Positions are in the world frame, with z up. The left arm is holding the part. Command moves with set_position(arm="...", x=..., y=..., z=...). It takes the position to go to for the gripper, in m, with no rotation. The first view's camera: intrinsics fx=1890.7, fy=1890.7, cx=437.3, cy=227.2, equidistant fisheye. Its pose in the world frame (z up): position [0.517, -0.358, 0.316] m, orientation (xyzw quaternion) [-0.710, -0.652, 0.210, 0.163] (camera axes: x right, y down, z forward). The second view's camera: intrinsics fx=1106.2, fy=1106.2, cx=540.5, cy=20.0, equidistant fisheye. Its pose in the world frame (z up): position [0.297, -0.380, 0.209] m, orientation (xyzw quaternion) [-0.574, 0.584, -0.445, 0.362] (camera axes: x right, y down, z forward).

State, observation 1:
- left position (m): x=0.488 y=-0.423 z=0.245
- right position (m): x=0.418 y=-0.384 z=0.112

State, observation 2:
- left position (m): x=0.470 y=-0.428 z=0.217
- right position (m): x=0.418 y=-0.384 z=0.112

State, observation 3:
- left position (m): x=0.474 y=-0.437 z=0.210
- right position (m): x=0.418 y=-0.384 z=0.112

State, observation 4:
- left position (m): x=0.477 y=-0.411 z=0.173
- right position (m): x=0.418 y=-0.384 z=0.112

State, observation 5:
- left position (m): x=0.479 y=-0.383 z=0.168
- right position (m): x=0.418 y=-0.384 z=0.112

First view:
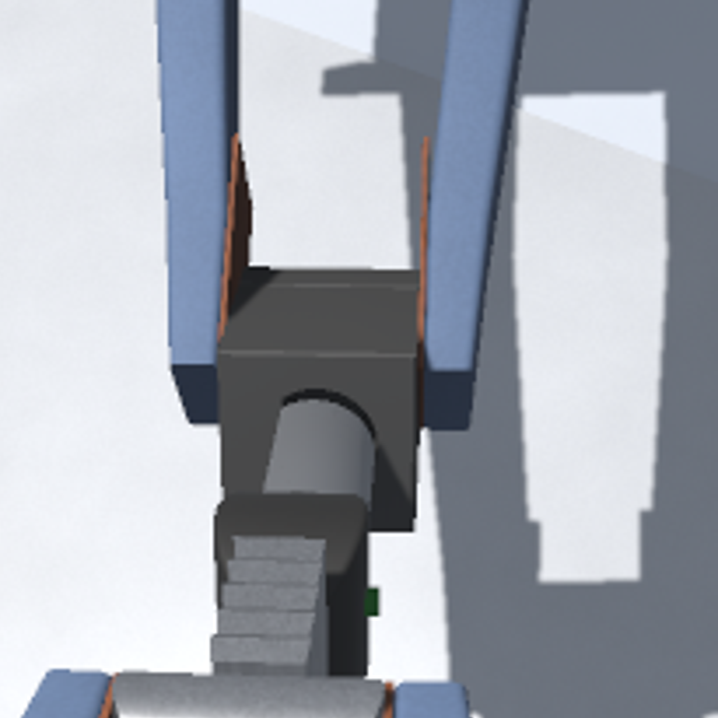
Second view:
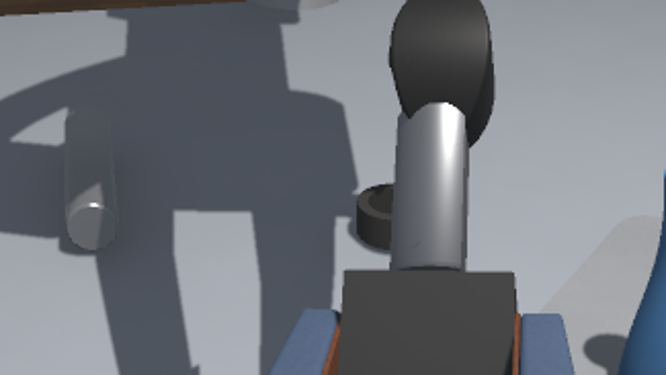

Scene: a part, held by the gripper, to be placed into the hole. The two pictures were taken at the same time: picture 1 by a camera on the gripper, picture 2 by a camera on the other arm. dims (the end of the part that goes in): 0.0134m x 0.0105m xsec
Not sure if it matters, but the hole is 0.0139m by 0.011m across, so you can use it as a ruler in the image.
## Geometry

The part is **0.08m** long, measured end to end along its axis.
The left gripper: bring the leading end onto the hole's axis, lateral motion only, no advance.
set_position(arm="left", x=0.479, y=-0.383, z=0.168)
